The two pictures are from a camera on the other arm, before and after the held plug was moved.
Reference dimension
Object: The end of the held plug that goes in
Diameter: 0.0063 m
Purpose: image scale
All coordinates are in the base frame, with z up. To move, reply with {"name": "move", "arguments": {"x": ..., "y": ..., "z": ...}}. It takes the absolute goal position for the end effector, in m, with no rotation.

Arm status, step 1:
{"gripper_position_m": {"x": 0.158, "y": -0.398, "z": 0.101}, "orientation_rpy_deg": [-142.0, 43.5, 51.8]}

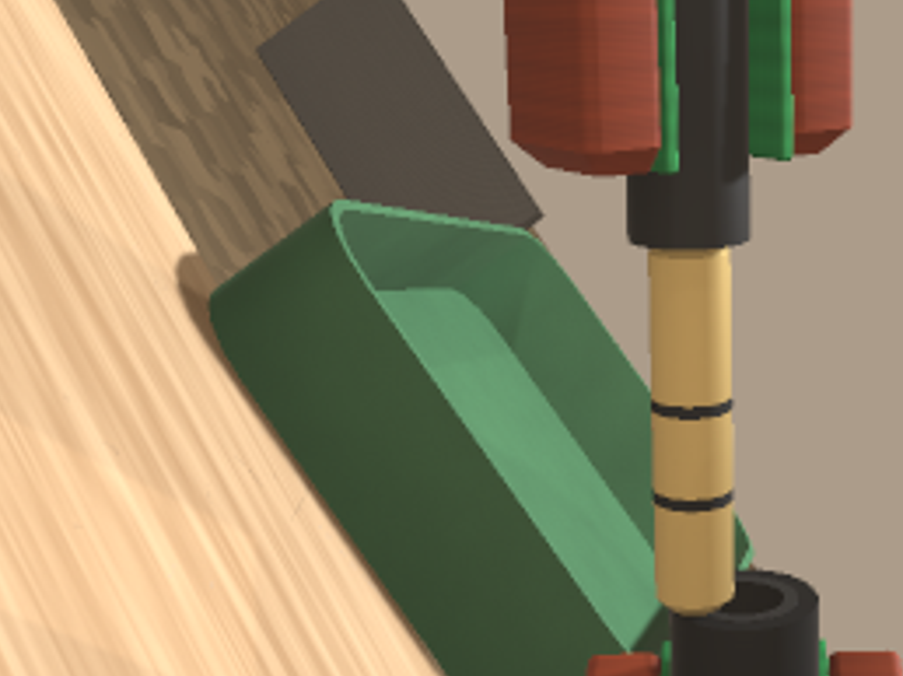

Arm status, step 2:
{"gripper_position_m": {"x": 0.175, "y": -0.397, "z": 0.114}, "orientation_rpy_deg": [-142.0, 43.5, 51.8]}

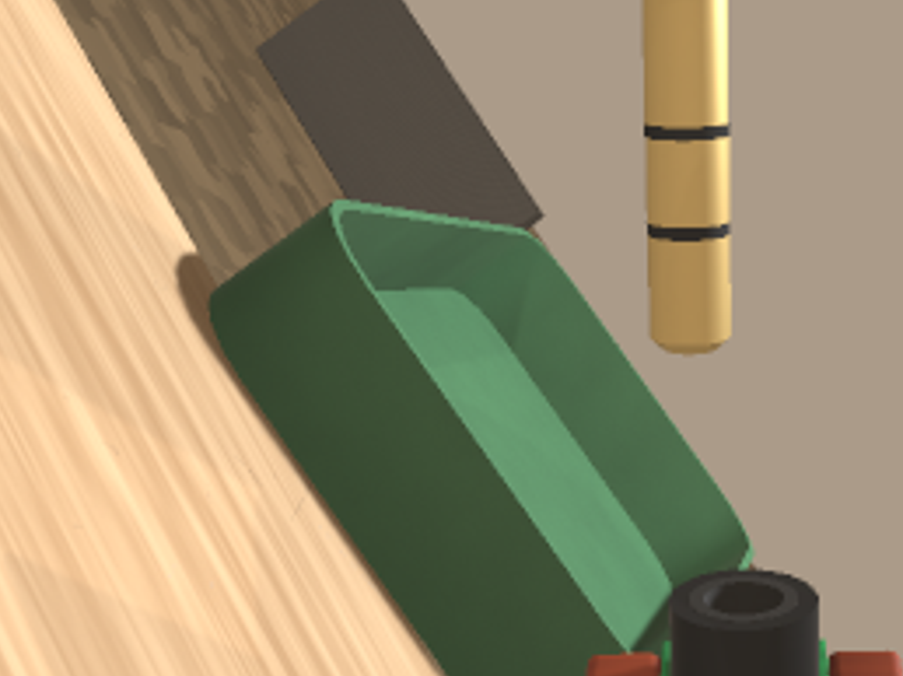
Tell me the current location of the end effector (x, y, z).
{"x": 0.175, "y": -0.397, "z": 0.114}
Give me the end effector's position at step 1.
{"x": 0.158, "y": -0.398, "z": 0.101}
